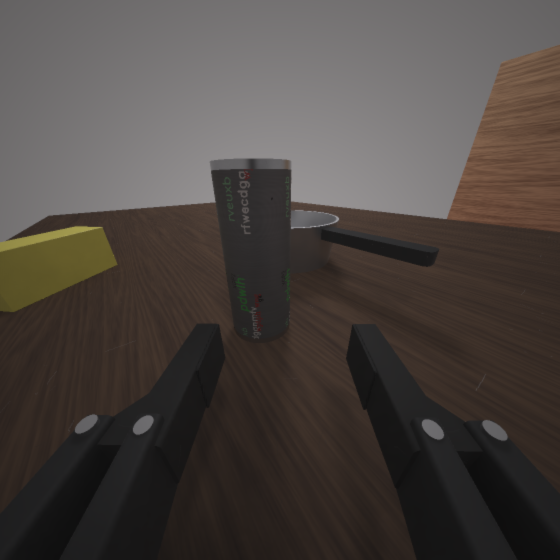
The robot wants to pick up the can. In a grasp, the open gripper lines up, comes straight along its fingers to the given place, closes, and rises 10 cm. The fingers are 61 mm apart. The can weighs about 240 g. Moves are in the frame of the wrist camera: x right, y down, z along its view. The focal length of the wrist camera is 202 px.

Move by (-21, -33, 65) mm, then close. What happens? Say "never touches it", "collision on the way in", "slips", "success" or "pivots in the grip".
success

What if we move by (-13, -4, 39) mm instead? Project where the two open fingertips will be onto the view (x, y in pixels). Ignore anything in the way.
(219, 317) and (309, 317)

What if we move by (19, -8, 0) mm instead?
(261, 324) and (388, 324)
